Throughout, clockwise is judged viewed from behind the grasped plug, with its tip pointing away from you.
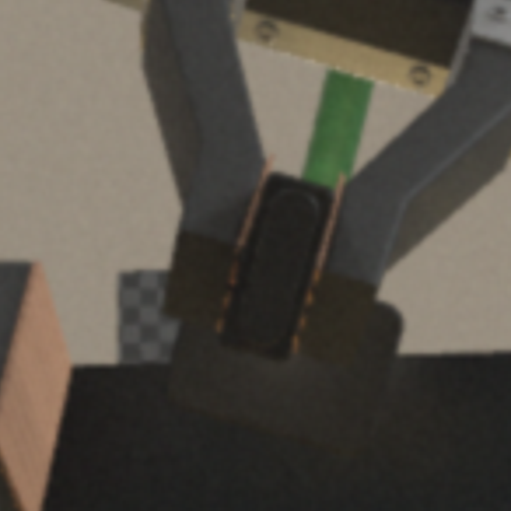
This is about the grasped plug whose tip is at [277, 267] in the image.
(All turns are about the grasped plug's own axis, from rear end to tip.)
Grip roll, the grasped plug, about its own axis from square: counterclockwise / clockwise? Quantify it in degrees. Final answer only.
0 deg
